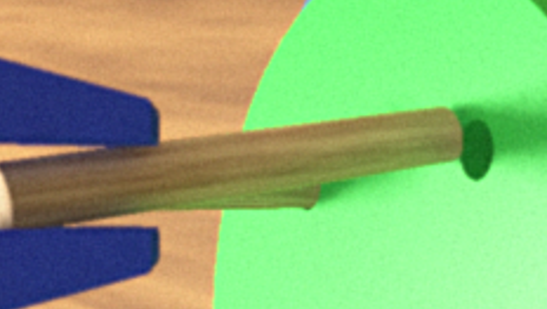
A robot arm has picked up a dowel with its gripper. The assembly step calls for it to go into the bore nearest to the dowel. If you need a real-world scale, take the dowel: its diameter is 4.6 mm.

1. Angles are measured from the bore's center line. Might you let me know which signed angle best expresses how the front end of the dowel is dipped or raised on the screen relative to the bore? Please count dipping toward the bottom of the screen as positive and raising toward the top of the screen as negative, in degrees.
-9.7°
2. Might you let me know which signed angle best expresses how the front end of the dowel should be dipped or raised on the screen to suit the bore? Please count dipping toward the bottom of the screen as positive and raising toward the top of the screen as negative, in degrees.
+9.7°
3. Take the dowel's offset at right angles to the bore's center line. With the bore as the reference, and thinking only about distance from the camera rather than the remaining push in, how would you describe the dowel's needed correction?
Closer to the camera
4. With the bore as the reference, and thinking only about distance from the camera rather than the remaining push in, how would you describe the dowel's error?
Further from the camera than the target
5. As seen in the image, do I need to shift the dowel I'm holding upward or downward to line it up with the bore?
downward
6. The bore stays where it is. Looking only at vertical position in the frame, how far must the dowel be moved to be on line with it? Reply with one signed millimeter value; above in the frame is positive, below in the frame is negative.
-1.2 mm
